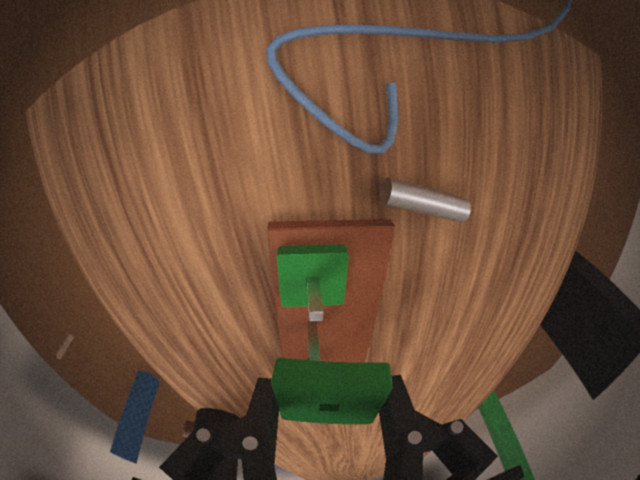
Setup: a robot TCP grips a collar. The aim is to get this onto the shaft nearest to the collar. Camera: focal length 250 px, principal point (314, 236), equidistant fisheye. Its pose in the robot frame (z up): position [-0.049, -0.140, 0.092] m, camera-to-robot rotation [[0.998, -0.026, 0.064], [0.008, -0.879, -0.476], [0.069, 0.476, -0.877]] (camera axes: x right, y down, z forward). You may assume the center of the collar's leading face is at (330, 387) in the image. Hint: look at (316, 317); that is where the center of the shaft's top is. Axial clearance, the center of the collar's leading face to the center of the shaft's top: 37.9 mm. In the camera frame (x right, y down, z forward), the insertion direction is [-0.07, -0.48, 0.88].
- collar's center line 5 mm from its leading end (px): (329, 398)
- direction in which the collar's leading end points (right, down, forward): [0.08, -0.47, 0.88]
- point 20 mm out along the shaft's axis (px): (319, 350)
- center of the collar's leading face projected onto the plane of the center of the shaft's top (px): (321, 318)
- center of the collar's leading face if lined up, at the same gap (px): (323, 386)
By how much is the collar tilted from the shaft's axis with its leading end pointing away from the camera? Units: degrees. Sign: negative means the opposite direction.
+1
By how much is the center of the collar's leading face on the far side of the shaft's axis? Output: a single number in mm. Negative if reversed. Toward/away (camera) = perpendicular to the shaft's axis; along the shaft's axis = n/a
+0.9
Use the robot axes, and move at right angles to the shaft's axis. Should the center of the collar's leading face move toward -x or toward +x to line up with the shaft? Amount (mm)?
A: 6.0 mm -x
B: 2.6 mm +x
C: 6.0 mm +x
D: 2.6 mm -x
D
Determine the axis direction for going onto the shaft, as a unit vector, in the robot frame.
[0.00, 0.00, -1.00]
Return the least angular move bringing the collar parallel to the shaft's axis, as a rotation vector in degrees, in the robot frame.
[0, 9, 0]
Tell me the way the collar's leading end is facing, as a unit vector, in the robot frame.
[0.15, 0.00, -0.99]
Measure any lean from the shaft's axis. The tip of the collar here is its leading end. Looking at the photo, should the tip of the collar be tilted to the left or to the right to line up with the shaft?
To the left.
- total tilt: 9°
